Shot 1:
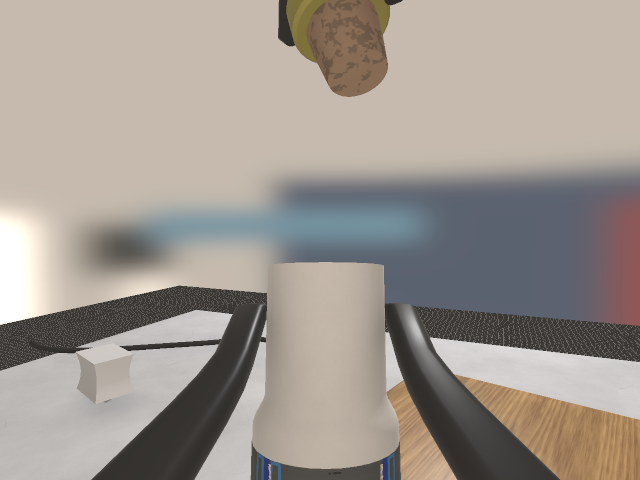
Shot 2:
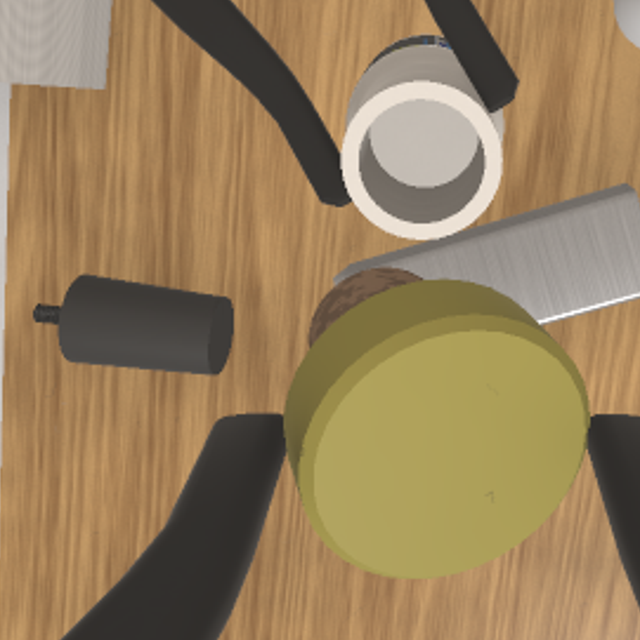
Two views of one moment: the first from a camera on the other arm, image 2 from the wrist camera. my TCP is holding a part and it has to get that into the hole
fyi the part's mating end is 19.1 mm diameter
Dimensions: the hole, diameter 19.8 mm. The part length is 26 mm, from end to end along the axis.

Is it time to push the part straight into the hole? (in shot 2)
Not yet. Swing the part's rear end 18° left and 4° toward the top of the picture, pivoting on its leading end. Move the part 4.0 mm right and 8.8 mm toward the top of the picture. Then push it straight in.
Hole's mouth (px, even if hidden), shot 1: (325, 266)
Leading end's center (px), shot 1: (358, 74)
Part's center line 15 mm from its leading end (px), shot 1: (343, 31)
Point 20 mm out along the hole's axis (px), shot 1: (325, 177)
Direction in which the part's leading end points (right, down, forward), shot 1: [0.23, 0.90, -0.36]
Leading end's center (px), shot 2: (378, 332)
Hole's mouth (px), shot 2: (421, 162)
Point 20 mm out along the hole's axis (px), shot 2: (419, 193)
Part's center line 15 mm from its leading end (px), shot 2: (418, 398)
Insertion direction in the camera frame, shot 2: [-0.01, -0.33, 0.94]
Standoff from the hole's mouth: 48.0 mm
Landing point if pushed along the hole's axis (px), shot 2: (397, 217)
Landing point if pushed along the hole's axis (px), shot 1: (360, 267)
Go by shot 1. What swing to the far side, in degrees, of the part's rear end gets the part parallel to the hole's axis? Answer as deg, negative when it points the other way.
-13
